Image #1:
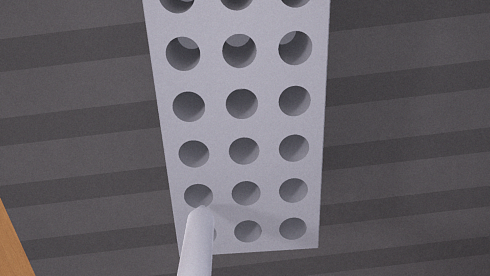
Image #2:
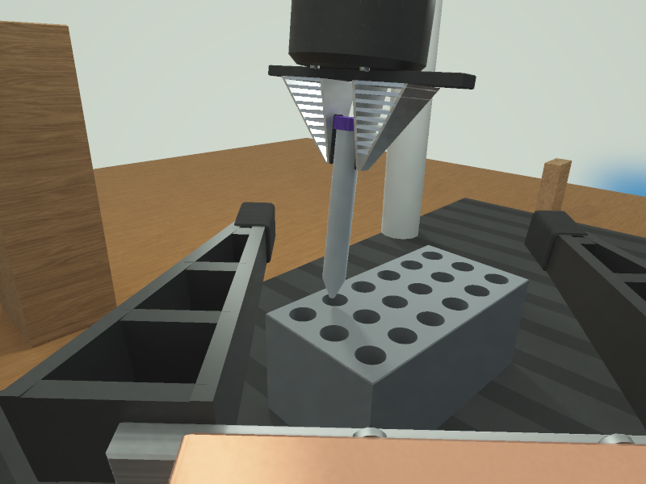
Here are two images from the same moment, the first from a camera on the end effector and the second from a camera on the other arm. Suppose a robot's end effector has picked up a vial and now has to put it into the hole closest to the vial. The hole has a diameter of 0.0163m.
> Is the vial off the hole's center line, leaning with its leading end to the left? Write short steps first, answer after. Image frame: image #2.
Leading end at (332, 297)
50 mm back along its center line: (340, 218)
If it were straight, that would be at (334, 220)
The difference has a component of 5.8 px to the right
At about 1.74 px/mm, that's 5.8 / 1.74 = 3.3 mm
Its back end leans asin(3.3 / 50) = 4° that way, so its leading end points to the left
So: Yes
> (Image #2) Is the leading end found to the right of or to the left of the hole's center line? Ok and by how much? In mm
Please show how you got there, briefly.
Leading end at (332, 297), hole at (334, 299)
Gap along the axis ≈ 4.4 mm
Pushed straight in, it lands at (331, 303)
Its miss has a component of 3.0 px to the left
Scale that way ≈ 1.61 px/mm
Offset = 3.0 / 1.61 = 1.9 mm
So: Left, 1.9 mm
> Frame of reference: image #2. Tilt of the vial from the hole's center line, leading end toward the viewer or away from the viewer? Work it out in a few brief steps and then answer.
Leading end at (332, 297)
50 mm back along its center line: (340, 218)
If it were straight, that would be at (334, 220)
The difference has a component of 1.9 px away from the viewer
At about 0.57 px/mm, that's 1.9 / 0.57 = 3.3 mm
Its back end leans asin(3.3 / 50) = 4° that way, so its leading end points toward the viewer
So: Toward
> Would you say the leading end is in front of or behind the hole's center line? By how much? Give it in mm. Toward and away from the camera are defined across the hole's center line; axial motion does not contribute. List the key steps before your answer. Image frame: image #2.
Image #2: leading end at (332, 297), hole at (334, 299)
Image #1: leading end at (202, 207), hole at (198, 196)
Let g be the gap along the axis, d the offset away from image #2's camera, and s the offset to the right in image #2
s ≈ -1.9 mm
In image #2 it looks 1.5 mm out along the axis: 0.87 g + 0.49 d = 1.5
In image #1 it looks 2.8 mm across the axis (right is positive): -0.82 d + 0.57 s = 2.8
Solving: g = 4.4 mm, d = -4.7 mm
So: In front, 4.7 mm
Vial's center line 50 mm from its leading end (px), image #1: (195, 266)
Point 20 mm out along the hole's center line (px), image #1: (196, 218)
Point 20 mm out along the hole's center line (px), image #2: (335, 270)
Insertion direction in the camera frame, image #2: [-0.02, 0.93, 0.37]
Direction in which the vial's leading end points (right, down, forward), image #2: [-0.09, 0.95, 0.31]
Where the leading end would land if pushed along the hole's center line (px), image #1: (202, 203)
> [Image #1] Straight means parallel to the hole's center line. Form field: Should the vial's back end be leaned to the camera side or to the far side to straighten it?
The back end should be leaned 5° to the far side.
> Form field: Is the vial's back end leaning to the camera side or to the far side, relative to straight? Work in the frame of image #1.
The back end leans 5° to the camera side.
